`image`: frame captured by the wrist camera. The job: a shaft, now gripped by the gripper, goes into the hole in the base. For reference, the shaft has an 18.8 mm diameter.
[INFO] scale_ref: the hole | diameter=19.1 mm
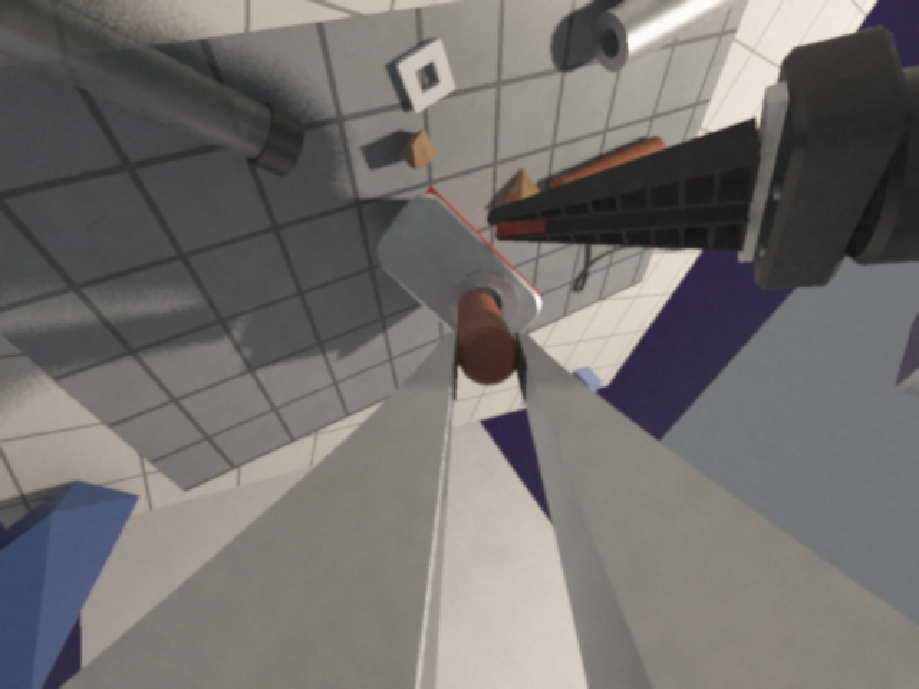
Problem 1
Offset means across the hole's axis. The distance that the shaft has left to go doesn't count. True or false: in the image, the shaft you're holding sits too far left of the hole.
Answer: True

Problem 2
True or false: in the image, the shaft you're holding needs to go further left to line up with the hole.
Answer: False

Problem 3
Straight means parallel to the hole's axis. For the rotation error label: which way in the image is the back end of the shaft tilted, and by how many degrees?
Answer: Right, 2°
